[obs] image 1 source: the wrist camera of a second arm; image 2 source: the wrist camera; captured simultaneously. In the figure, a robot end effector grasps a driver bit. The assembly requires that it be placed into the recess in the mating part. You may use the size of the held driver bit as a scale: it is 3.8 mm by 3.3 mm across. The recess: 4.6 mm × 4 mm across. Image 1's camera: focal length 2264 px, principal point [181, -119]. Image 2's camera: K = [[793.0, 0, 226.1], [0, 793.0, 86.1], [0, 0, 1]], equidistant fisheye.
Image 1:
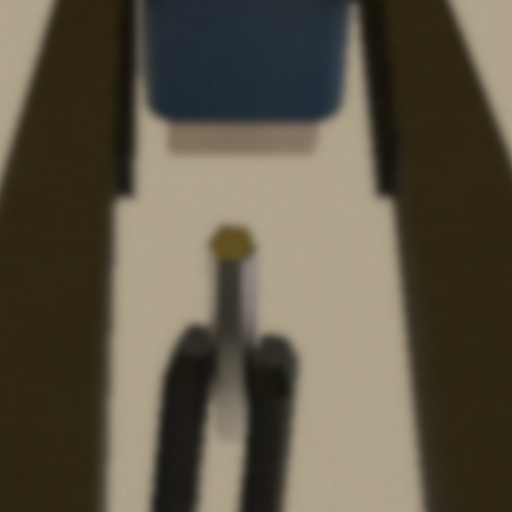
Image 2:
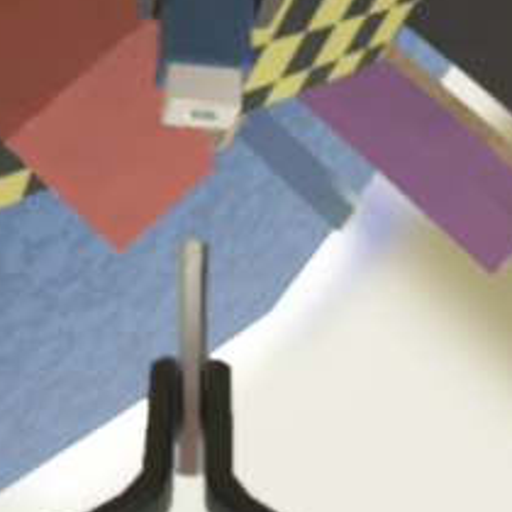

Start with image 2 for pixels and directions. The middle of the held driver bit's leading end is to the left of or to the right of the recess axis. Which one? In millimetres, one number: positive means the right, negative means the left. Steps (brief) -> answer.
Tip at [193, 242], recess at [200, 116]
Gap along the axis ≈ 17.7 mm
Pushed straight in, it lands at [198, 117]
Its miss has a component of 2.3 px to the left
Scale that way ≈ 7.21 px/mm
Offset = 2.3 / 7.21 = 0.3 mm
Answer: -0.3
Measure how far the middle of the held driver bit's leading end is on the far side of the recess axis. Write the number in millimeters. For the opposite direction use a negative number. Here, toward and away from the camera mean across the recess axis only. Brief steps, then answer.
Image 2: tip at [193, 242], recess at [200, 116]
Image 1: tip at [232, 242], recess at [241, 102]
Let g be the gap along the axis, d the offset away from image 2's camera, and s the offset to the right in image 2
s ≈ -0.3 mm
In image 2 it looks 16.6 mm out along the axis: 0.94 g + 0.35 d = 16.6
In image 1 it looks 10.2 mm out along the axis: 0.59 g - 0.8 d + 0.07 s = 10.2
Solving: g = 17.6 mm, d = 0.2 mm
Answer: 0.2
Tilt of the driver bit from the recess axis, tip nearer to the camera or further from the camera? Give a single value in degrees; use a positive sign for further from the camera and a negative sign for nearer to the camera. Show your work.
If it were straight, the driver bit would be seen about 78° from end-on
It's seen about 82° from end-on
Its rear end leans 82 - 78 = 4° further from the camera, so its tip points nearer to the camera
Answer: -4
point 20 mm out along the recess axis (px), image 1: [235, 263]
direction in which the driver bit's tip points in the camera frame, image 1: [-0.02, -0.63, -0.78]
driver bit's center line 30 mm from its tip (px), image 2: [190, 469]
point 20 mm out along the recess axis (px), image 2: [195, 259]
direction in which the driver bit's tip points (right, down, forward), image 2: [0.01, -0.94, 0.34]
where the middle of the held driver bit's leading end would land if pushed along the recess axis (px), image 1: [236, 99]
